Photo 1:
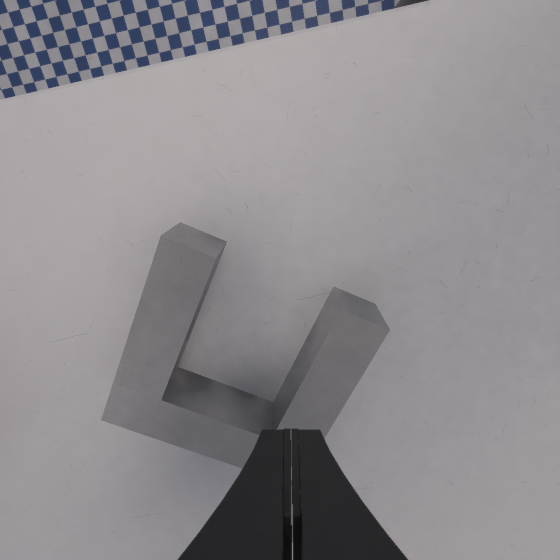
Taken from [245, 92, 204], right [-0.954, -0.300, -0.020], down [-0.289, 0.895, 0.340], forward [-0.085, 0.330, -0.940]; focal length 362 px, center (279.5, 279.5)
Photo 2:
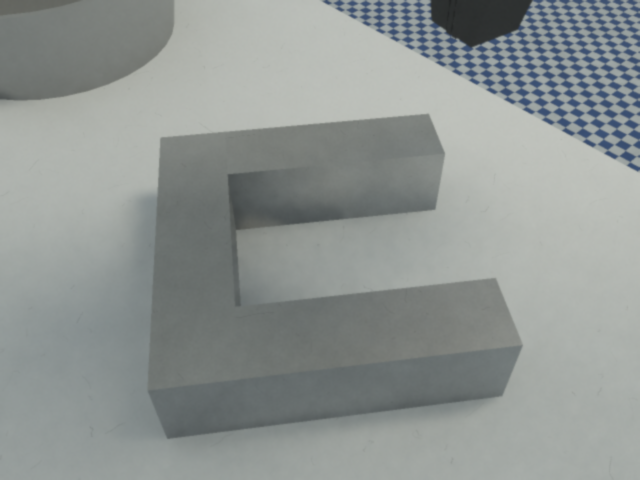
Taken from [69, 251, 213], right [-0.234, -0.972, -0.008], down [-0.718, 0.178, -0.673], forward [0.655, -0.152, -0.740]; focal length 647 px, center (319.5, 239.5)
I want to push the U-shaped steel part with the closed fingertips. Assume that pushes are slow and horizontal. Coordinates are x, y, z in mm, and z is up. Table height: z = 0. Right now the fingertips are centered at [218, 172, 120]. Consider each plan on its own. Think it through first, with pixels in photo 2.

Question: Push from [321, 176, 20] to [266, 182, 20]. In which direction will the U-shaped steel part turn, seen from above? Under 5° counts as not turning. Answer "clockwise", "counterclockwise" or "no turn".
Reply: Center of mass: [290, 257]
Path: [350, 110] to [370, 185]
Looking along the push, its line passes 39 mm left of the center of mass.
Pushing on the left turns it clockwise.
Answer: clockwise

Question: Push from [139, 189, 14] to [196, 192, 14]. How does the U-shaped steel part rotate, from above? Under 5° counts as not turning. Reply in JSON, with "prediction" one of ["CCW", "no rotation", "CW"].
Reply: Center of mass: [290, 257]
Path: [463, 471] to [398, 327]
Looking along the push, its line passes 30 mm right of the center of mass.
Pushing on the right turns it counterclockwise.
Answer: {"prediction": "CCW"}

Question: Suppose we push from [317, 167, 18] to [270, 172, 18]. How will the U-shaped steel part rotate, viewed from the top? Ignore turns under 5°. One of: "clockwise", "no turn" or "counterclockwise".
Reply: Center of mass: [290, 257]
Path: [370, 114] to [389, 178]
Looking along the push, its line passes 48 mm left of the center of mass.
Pushing on the left turns it clockwise.
Answer: clockwise
